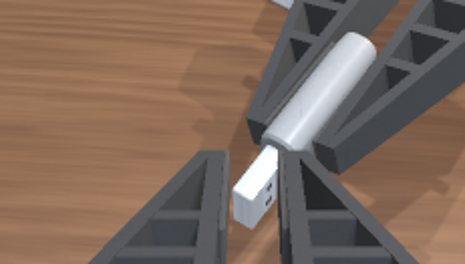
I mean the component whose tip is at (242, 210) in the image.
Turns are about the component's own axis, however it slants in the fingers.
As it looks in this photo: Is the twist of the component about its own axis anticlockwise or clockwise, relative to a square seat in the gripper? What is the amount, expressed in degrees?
17° clockwise
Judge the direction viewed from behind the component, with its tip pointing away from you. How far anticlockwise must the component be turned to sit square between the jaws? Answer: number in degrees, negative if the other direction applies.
-17
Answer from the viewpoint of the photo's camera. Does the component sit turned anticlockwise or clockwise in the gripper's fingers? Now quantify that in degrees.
17° clockwise
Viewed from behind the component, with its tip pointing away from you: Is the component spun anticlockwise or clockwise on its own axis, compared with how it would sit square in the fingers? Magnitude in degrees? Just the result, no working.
17° anticlockwise
